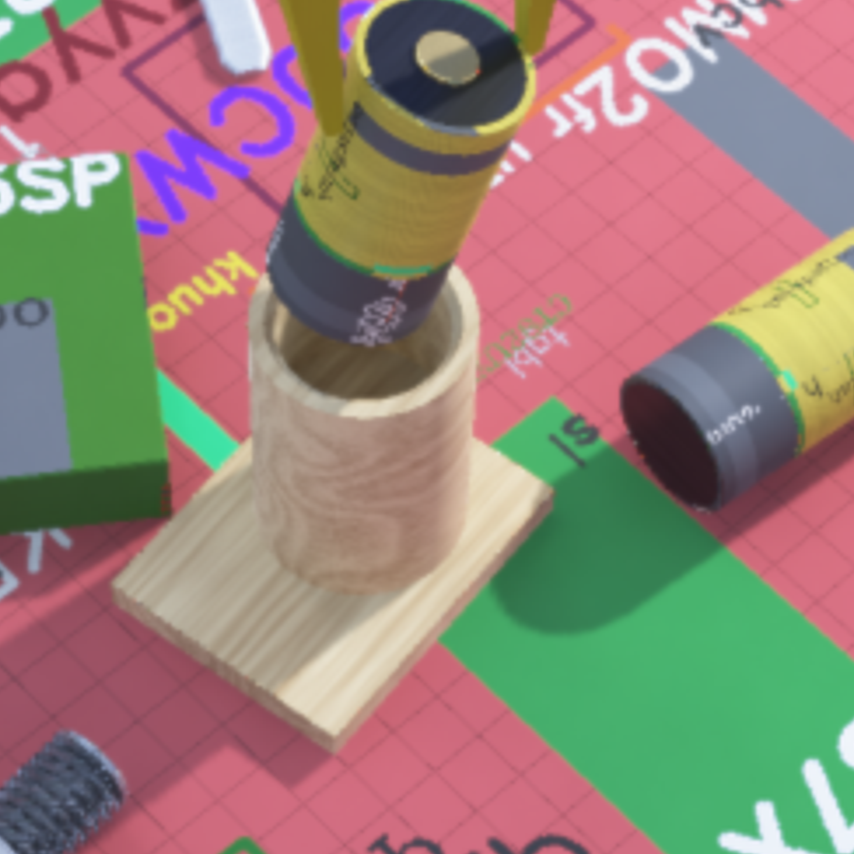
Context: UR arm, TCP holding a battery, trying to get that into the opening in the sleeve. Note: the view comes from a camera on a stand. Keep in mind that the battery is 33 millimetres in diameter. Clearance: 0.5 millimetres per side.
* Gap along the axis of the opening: 0.0114 m

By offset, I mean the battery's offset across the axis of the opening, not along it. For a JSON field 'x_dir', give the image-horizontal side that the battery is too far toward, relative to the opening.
left

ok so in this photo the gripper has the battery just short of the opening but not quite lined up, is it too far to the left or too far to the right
too far to the left

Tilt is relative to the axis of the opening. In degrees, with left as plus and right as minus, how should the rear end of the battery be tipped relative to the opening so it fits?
+16°

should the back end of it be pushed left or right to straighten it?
left

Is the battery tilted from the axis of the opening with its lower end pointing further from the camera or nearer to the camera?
Nearer

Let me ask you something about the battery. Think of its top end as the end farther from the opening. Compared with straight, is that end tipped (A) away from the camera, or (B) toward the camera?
A
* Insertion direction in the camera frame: [0.00, 0.53, 0.85]
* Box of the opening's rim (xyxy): [274, 248, 452, 395]
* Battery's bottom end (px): (349, 276)
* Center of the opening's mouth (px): (363, 321)
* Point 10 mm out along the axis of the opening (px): (363, 290)
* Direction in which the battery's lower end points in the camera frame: [-0.27, 0.56, 0.79]
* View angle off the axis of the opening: 35°
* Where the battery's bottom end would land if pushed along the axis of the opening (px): (349, 311)
